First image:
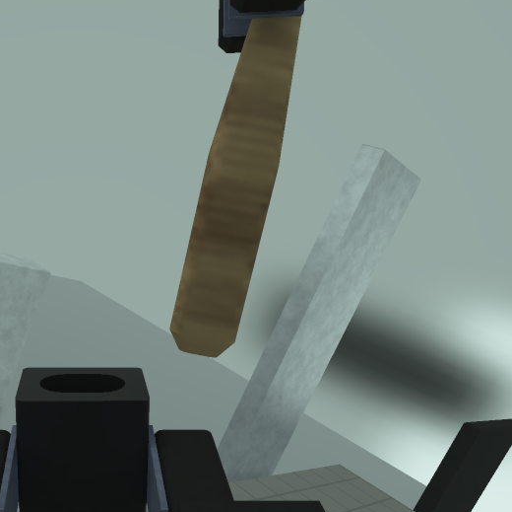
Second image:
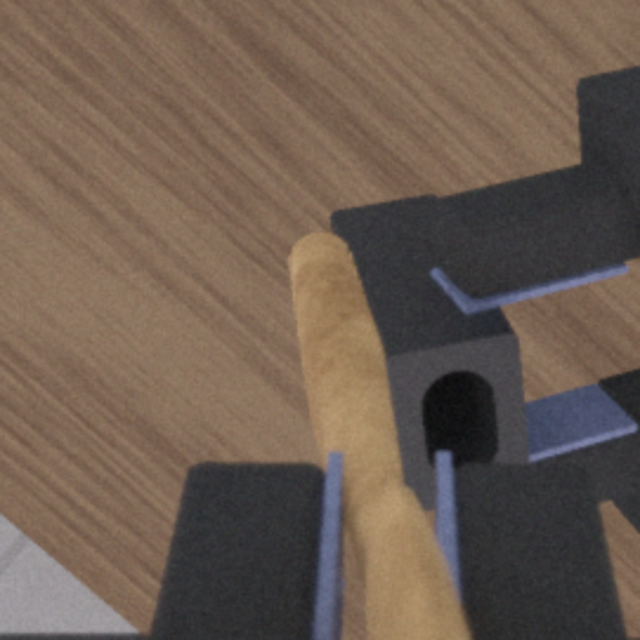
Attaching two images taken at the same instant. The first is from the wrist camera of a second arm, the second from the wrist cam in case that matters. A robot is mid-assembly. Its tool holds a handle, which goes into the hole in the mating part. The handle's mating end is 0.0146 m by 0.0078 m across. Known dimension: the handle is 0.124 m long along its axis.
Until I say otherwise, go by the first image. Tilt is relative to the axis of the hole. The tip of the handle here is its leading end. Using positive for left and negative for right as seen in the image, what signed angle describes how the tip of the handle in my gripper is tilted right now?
10°

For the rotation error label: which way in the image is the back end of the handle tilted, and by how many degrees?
Right, 10°

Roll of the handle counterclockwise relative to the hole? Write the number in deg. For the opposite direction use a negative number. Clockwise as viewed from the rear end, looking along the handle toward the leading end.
-2

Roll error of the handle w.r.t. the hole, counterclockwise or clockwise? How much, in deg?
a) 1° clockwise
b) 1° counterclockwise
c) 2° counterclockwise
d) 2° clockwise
d

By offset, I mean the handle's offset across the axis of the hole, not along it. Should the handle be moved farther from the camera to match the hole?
No

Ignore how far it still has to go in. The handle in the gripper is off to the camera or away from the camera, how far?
Away from the camera, 18 mm.

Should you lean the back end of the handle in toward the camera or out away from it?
toward

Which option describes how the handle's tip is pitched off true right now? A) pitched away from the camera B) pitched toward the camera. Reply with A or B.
B

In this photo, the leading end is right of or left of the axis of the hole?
Right

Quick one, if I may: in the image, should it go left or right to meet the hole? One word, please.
left

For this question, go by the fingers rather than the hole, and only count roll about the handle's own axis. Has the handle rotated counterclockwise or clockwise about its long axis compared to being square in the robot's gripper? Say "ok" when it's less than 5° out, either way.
Counterclockwise
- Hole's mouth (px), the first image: (82, 382)
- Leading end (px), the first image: (197, 352)
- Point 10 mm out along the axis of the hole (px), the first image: (82, 334)
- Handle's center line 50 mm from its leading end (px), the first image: (253, 117)
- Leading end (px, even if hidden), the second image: (321, 280)
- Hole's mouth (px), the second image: (460, 425)
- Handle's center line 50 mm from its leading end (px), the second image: (354, 419)
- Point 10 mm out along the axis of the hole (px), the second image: (478, 465)
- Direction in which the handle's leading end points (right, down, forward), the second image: [-0.10, -0.19, 0.98]
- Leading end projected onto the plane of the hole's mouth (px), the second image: (320, 277)
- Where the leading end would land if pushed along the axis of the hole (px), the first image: (197, 357)

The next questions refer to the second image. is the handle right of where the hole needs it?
no
